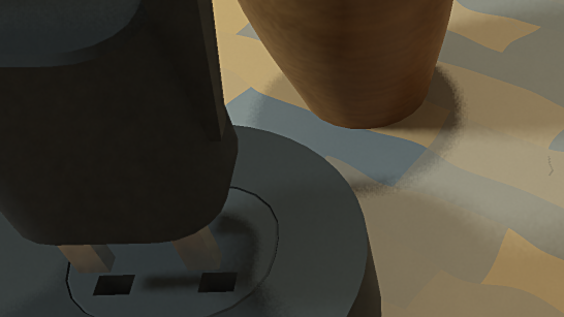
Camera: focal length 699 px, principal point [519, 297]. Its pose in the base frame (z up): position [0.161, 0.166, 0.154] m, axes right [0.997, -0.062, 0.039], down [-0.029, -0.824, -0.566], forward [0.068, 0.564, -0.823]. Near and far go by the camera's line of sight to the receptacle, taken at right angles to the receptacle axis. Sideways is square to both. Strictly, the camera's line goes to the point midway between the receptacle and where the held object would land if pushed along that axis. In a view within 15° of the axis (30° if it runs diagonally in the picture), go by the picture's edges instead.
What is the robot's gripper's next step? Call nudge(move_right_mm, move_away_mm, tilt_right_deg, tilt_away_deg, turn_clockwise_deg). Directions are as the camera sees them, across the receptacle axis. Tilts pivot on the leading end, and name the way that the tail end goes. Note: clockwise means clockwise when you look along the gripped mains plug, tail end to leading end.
nudge(0.3, -0.3, 0, 0, 0)

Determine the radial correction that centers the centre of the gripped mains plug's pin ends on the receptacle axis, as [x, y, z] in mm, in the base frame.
[0.4, -0.1, 0.0]

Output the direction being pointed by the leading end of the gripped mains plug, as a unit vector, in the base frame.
[0.00, 0.00, -1.00]

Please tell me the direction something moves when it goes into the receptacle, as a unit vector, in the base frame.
[0.00, 0.00, -1.00]

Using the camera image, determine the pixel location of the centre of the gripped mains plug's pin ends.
[162, 230]

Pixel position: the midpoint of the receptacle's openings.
[175, 249]

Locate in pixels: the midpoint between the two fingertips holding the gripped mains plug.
[100, 135]

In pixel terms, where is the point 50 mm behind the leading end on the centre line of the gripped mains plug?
[43, 29]

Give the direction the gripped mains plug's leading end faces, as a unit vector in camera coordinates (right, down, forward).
[-0.04, 0.57, 0.82]

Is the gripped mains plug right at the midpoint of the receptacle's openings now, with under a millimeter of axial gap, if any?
No

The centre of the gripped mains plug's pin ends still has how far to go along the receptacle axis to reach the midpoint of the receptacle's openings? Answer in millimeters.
6.6 mm

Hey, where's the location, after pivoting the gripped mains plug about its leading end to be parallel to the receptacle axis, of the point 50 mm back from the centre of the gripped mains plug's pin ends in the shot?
[43, 29]

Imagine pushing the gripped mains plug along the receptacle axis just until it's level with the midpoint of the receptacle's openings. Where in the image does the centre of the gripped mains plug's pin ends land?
[173, 249]
